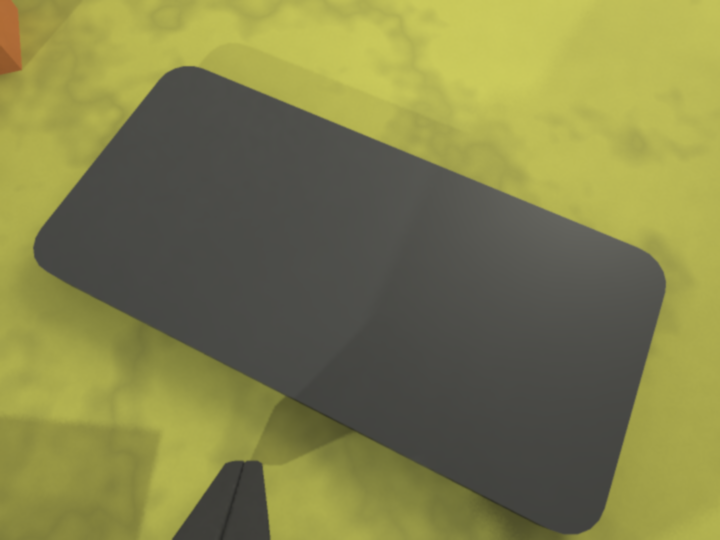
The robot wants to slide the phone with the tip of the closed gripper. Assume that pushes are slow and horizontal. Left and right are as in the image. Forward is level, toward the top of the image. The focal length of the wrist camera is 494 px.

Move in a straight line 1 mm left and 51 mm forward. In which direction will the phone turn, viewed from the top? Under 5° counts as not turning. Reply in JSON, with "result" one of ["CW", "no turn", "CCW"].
{"result": "CW"}

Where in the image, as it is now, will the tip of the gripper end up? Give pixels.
(258, 255)

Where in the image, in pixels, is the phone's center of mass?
(347, 266)
